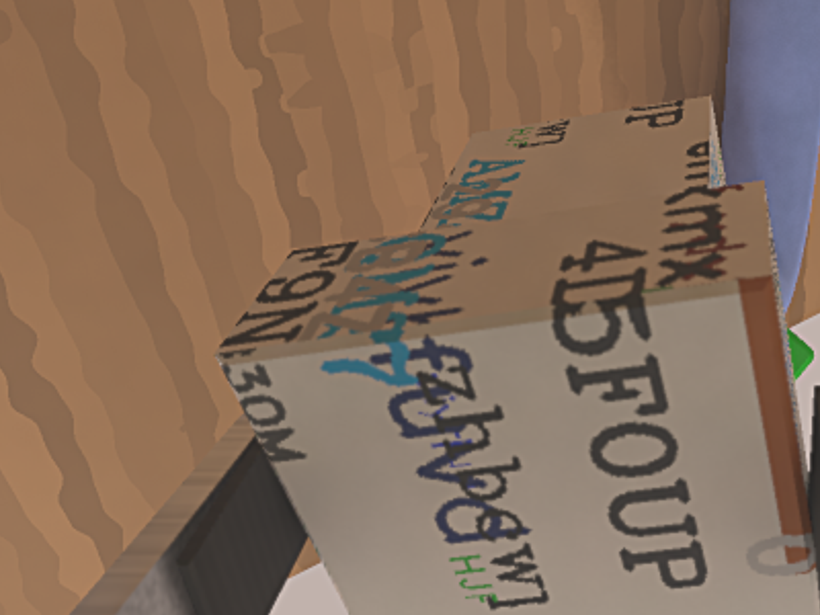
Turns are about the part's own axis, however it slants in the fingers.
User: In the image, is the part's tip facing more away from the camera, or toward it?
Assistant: away
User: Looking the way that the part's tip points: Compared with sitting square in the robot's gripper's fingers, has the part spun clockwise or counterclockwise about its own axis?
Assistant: counterclockwise
